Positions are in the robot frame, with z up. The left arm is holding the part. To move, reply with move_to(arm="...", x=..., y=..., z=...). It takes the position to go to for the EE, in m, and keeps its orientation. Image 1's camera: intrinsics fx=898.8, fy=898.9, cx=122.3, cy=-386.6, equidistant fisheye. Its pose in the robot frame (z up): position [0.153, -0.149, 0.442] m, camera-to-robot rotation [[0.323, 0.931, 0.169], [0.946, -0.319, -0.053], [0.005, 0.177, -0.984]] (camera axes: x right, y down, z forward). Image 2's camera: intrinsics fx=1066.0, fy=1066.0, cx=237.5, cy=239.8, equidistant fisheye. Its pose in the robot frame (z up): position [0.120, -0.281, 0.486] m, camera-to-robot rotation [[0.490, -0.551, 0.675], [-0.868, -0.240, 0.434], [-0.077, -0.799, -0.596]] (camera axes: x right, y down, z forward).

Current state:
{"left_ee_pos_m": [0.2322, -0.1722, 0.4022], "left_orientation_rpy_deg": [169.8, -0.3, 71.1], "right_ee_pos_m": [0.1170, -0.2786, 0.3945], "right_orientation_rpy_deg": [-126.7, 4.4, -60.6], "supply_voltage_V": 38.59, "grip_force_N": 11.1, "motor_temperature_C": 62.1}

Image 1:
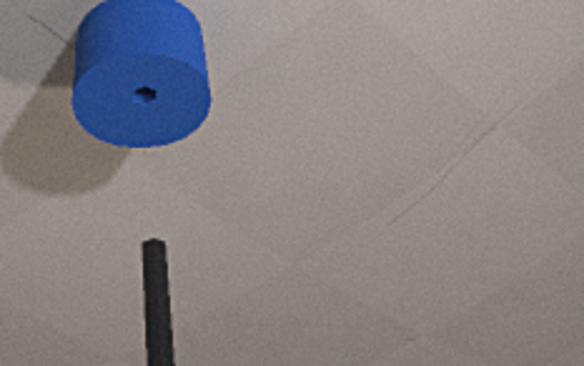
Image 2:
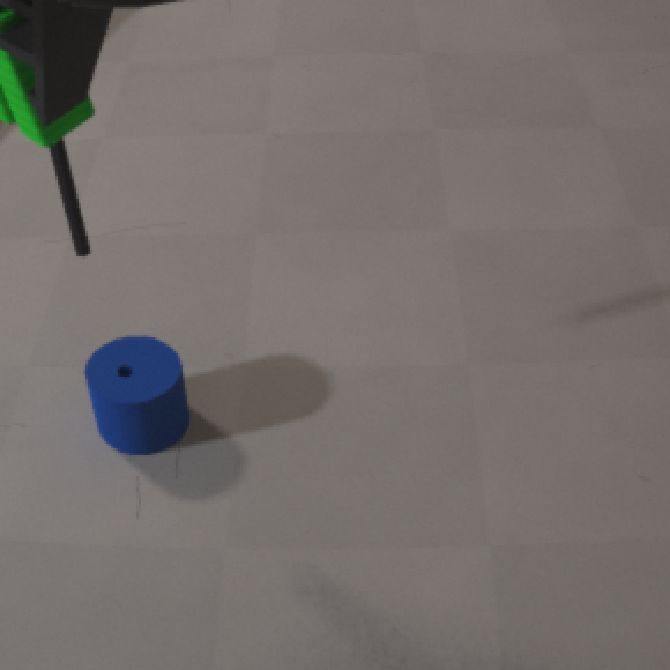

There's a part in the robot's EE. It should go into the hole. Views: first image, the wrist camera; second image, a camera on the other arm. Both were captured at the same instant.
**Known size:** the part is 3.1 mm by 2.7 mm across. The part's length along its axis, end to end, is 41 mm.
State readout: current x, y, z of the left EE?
[0.2322, -0.1722, 0.4022]
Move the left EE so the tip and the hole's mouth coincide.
move_to(arm="left", x=0.2357, y=-0.1736, z=0.3700)
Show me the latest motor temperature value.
62.1 C
